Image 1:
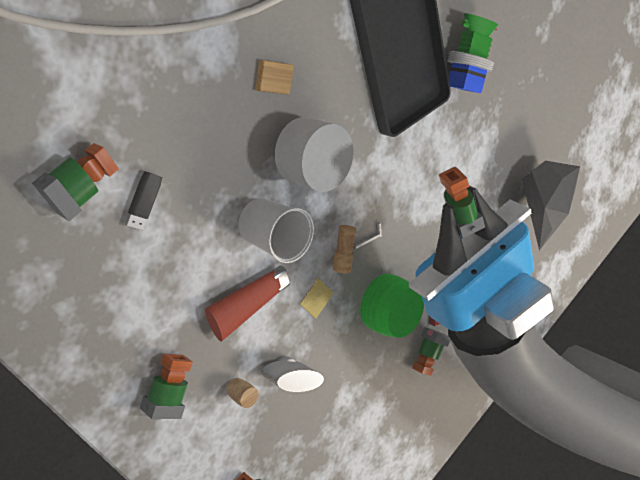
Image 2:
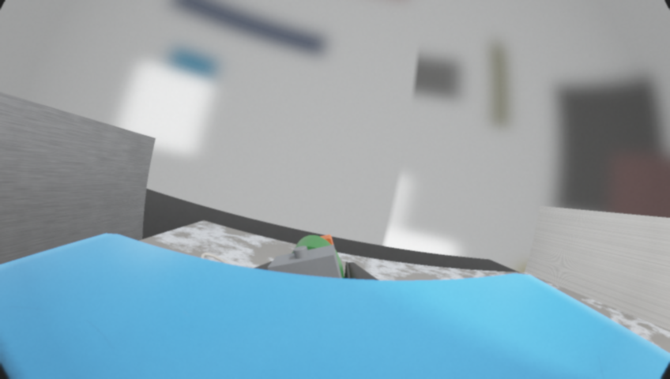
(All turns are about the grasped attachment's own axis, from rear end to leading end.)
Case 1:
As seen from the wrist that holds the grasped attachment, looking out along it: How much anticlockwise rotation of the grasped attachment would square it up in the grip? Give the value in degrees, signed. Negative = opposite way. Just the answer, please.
-18
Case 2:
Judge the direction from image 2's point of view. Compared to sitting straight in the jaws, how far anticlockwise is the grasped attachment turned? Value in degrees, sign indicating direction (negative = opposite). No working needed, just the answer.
18
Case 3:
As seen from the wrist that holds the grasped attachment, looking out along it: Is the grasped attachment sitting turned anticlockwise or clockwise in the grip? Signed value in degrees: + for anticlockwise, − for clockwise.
18
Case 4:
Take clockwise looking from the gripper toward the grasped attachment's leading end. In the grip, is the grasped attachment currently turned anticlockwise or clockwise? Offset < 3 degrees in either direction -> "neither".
anticlockwise
